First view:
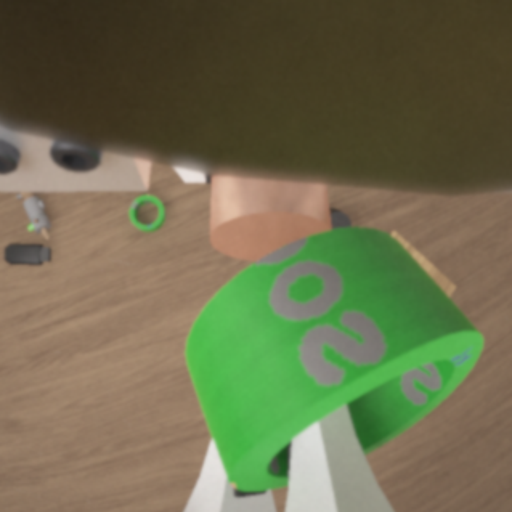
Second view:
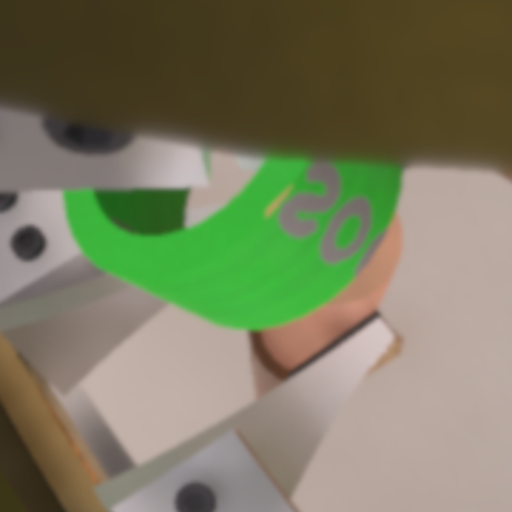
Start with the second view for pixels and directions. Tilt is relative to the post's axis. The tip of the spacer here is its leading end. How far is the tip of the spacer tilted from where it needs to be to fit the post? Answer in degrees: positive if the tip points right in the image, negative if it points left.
+31°
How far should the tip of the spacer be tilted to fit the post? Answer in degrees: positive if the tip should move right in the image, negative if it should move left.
-31°
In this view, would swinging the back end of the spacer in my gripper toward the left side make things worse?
Yes
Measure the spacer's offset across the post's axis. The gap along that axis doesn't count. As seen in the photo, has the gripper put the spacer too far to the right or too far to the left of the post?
It has put it too far to the left.
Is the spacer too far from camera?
No
